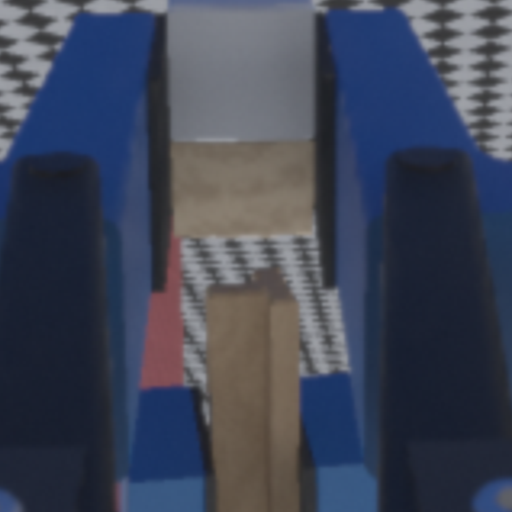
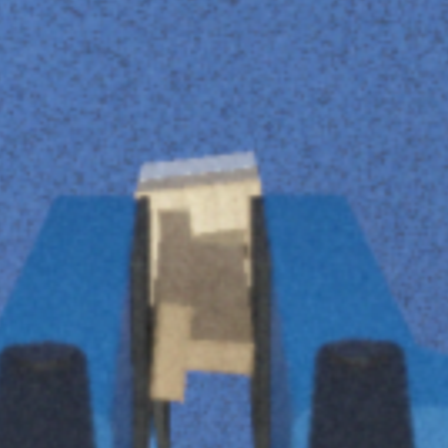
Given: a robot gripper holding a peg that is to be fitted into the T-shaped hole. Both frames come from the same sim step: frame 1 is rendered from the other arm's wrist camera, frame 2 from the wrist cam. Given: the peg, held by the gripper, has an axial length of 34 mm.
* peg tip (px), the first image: (248, 285)
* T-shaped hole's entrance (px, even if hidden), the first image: (243, 204)
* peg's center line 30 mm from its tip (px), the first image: (251, 507)
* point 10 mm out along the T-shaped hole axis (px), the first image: (244, 278)
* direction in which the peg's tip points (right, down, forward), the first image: [-0.01, -0.97, -0.25]
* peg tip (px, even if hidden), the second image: (199, 253)
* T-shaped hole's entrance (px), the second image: (204, 248)
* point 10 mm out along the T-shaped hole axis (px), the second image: (204, 263)
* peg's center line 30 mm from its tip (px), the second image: (203, 342)
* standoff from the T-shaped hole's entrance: 12 mm
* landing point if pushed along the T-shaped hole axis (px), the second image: (199, 236)
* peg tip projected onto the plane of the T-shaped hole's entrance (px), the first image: (247, 198)
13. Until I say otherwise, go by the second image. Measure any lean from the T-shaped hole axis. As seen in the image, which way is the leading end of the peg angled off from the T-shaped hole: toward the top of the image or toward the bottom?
top
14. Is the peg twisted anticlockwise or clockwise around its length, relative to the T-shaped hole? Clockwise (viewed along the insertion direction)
clockwise
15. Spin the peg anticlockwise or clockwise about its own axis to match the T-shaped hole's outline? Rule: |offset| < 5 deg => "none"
anticlockwise
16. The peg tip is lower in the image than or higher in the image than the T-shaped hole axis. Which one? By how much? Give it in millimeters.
higher, 2 mm
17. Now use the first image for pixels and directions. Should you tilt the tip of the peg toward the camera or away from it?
toward
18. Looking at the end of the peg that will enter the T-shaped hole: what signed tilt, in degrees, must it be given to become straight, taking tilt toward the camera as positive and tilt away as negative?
7°
